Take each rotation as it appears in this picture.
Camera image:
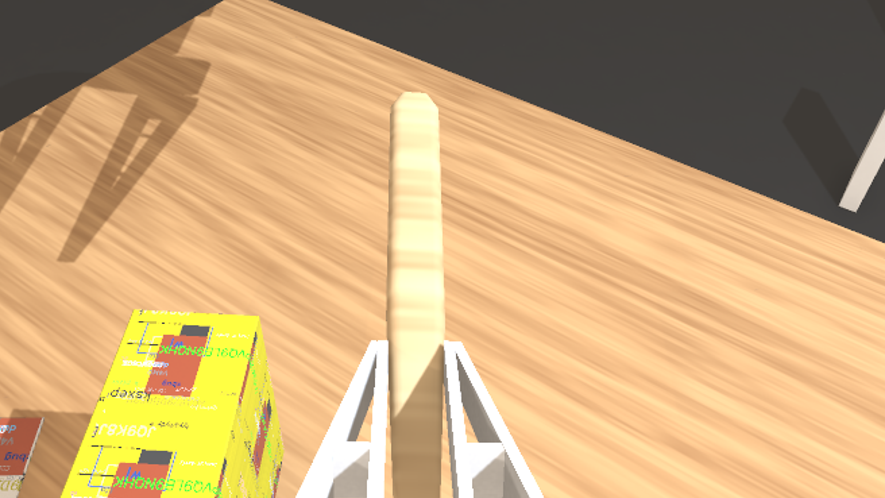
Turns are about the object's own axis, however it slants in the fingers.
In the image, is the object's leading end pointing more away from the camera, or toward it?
Away
